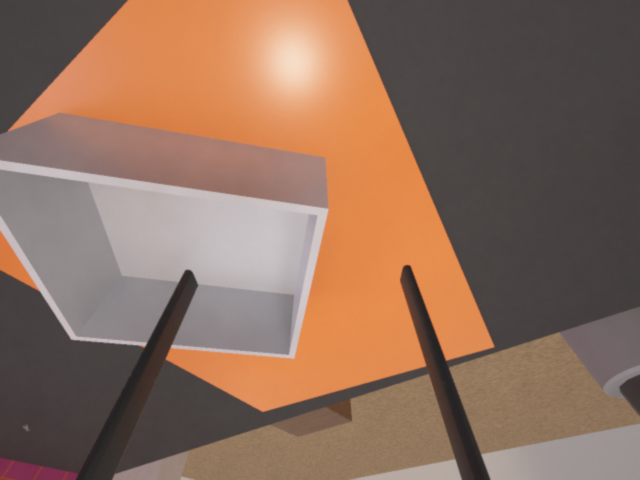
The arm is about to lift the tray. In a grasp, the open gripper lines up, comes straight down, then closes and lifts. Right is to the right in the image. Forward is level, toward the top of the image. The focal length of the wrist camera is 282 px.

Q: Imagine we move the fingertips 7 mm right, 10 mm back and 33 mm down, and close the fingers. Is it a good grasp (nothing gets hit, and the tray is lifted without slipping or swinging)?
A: No

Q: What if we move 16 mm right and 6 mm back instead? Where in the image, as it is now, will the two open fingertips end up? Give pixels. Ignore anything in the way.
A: (240, 287) and (437, 283)

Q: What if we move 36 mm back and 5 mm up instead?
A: (214, 338) and (389, 335)

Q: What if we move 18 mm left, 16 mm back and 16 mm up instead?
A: (148, 336) and (356, 332)
